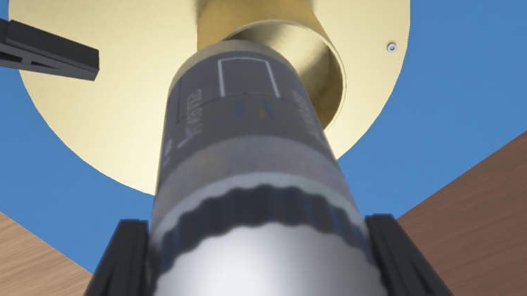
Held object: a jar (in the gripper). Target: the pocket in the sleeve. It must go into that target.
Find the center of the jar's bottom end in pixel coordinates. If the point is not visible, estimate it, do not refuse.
x=235, y=103
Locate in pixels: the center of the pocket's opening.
x=271, y=92
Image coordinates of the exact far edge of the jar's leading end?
x=246, y=156
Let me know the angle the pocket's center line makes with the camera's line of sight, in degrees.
27
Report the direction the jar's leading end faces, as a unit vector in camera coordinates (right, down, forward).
[-0.06, -0.43, 0.90]
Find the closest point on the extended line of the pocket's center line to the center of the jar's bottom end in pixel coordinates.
x=272, y=96
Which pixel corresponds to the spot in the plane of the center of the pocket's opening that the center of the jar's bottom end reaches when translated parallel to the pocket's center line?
x=235, y=99
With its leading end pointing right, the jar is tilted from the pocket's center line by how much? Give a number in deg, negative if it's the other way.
-1
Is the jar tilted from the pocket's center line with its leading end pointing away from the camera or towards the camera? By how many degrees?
2° away
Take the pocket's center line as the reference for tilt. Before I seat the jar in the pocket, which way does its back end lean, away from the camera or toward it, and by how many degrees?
Toward the camera, by 2 degrees.
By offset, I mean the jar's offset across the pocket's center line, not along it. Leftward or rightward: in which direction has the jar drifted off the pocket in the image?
Leftward
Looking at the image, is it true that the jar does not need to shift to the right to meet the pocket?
No
